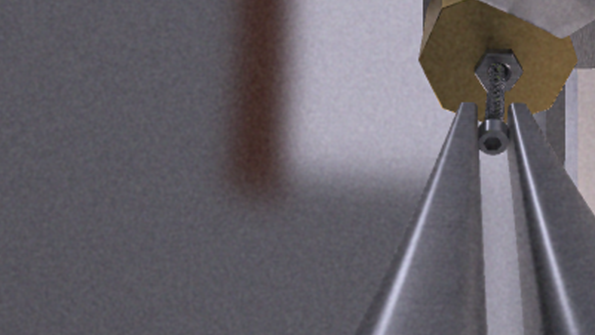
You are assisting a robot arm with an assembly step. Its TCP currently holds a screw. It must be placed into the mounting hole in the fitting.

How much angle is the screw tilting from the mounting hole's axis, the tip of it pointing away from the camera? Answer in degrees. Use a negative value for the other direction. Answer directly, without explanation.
+2
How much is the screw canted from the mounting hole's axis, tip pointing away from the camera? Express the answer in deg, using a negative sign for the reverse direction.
+2
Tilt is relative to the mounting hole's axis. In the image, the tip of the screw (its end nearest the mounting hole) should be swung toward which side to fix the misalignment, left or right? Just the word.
left
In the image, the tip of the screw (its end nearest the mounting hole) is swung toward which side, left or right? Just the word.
right
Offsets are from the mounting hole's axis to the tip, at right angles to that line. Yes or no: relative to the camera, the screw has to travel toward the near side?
No
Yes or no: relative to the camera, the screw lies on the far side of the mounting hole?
No
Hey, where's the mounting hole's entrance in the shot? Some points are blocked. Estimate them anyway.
(498, 73)
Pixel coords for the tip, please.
(497, 70)
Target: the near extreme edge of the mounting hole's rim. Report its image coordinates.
(497, 64)
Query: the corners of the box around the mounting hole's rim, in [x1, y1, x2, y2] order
[489, 64, 508, 81]
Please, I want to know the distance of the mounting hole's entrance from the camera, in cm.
19.0 cm
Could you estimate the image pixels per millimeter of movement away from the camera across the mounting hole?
2.4
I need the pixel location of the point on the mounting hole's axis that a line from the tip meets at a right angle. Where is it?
(499, 75)
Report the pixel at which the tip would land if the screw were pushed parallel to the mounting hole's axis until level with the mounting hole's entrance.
(496, 68)
